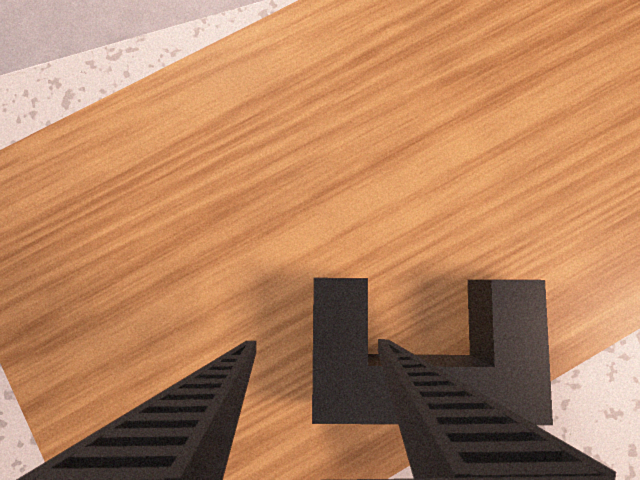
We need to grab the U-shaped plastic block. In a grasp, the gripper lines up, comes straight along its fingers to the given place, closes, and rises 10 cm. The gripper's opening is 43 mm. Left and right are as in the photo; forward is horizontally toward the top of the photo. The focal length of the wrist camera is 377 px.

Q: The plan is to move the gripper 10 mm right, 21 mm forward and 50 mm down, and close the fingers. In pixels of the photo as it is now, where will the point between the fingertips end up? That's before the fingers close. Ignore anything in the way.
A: (337, 284)

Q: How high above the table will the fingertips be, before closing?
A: 11 mm

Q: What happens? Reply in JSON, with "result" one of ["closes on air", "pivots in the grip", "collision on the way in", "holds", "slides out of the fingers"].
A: {"result": "holds"}
